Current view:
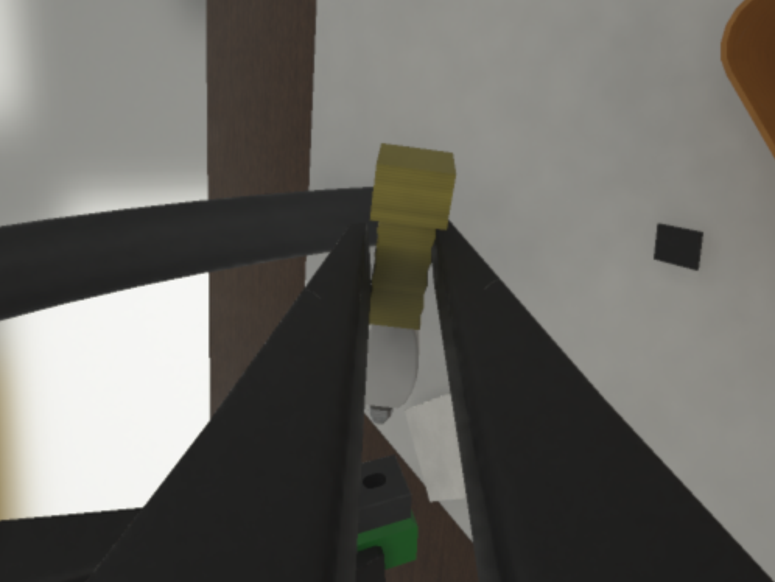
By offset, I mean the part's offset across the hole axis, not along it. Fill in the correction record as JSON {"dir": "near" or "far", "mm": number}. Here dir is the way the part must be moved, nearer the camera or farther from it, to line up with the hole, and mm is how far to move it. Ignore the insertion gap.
{"dir": "far", "mm": 8.3}
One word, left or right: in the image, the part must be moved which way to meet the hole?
left
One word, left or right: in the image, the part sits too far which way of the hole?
right
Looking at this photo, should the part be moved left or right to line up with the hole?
It should be moved left.
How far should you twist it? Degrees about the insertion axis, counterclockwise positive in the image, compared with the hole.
+21
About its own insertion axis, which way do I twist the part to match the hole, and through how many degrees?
Counterclockwise, through 21 degrees.
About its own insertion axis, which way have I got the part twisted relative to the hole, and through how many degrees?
Clockwise, through 21 degrees.
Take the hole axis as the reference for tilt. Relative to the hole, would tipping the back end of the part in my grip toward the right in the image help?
No
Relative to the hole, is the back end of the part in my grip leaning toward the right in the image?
Yes
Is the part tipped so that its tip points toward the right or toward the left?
Its tip points toward the left.
